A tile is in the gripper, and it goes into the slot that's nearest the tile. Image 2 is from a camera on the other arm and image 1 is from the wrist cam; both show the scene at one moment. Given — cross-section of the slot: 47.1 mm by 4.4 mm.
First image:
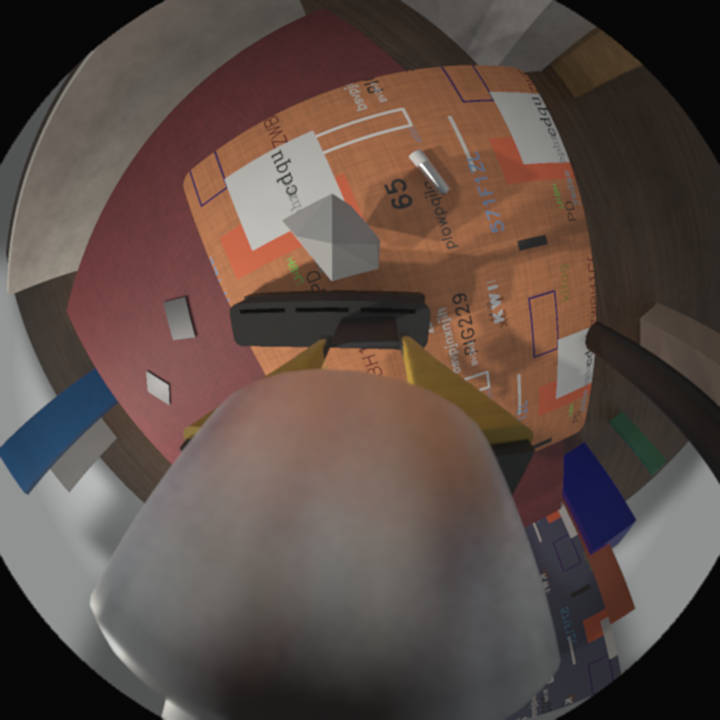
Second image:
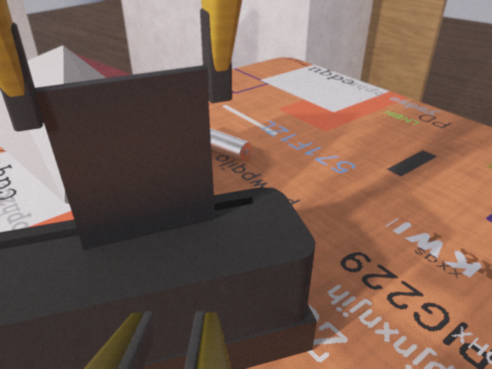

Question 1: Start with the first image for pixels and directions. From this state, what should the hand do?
Twist the tile 4° clockwise, as seen from its rear end. Shift the tile 17 mm right and 7 mm closer to the camera. Then guide it straight in.
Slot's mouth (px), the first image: (388, 310)
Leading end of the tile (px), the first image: (368, 318)
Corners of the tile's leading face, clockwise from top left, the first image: (341, 318), (395, 316), (395, 319), (341, 321)
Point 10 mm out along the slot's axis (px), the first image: (388, 313)
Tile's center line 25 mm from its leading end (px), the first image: (366, 328)
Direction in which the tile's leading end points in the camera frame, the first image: [0.08, -0.45, 0.89]
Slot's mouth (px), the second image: (194, 210)
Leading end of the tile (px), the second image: (151, 230)
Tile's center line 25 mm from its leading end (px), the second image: (141, 171)
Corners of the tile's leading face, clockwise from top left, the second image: (82, 243), (212, 212), (215, 218), (83, 250)
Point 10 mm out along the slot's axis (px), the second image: (192, 188)
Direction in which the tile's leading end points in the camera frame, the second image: [0.01, 0.81, 0.58]
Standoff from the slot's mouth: 0 mm
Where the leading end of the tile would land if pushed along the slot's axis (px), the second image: (151, 231)
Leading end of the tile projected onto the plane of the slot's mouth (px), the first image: (368, 318)
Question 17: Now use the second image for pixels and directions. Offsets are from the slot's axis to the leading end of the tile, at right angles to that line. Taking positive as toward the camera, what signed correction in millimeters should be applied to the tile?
-9 mm
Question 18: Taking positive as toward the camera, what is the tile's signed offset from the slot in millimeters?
+9 mm
